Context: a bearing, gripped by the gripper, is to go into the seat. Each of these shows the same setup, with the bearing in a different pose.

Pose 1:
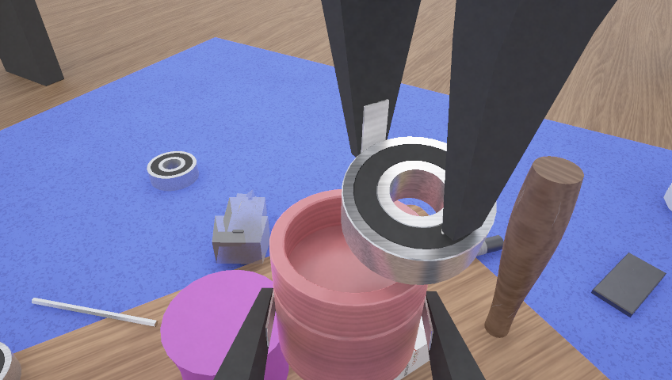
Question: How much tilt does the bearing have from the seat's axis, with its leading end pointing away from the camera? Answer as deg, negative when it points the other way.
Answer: 15
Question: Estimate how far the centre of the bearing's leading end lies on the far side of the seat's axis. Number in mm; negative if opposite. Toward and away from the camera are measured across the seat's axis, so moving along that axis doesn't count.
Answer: -0.8
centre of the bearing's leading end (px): (411, 219)

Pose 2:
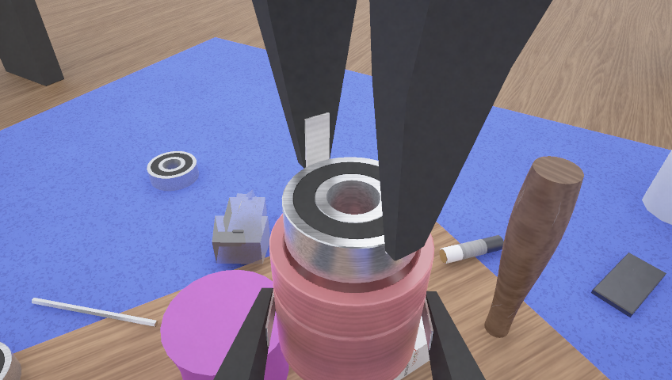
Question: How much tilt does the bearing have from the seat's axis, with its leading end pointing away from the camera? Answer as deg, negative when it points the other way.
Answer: 0
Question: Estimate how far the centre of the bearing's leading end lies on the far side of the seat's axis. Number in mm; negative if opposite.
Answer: -0.2
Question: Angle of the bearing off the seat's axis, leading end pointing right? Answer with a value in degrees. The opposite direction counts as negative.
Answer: 0
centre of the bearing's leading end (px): (351, 230)

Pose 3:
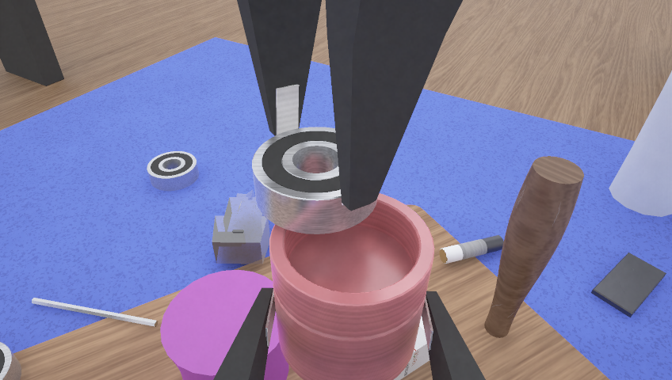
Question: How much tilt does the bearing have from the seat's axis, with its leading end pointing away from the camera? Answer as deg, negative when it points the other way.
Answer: 0
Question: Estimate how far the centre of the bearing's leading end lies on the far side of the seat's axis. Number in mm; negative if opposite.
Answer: 17.3
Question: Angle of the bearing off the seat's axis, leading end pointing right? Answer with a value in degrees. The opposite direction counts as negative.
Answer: 0
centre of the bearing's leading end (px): (317, 192)
